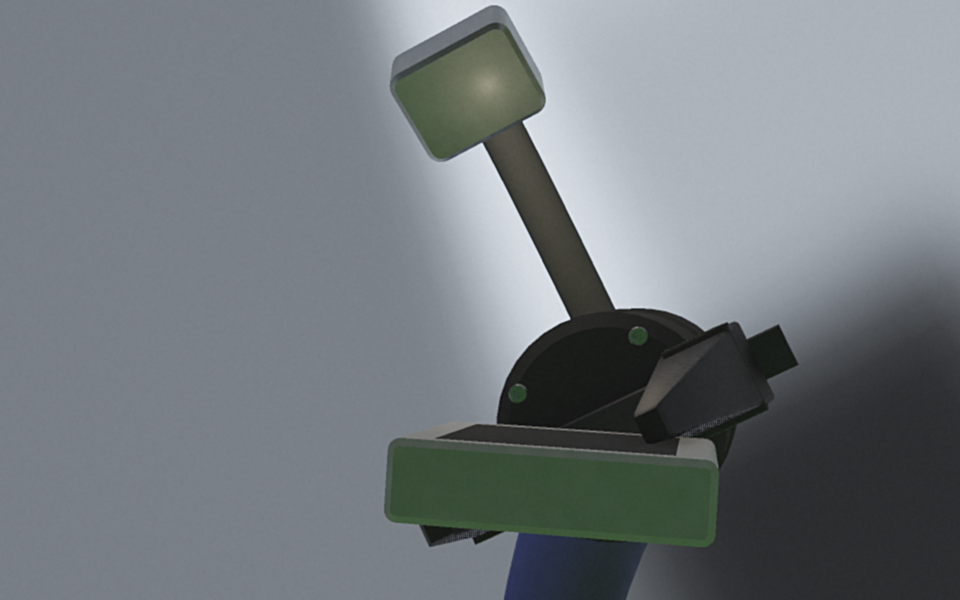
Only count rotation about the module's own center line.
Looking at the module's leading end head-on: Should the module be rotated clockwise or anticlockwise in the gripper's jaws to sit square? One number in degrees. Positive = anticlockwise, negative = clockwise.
+29

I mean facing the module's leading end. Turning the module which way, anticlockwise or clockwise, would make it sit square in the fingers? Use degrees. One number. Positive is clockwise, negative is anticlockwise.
-29

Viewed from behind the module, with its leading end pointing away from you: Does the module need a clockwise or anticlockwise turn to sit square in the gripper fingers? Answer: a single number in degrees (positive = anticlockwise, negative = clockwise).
-29
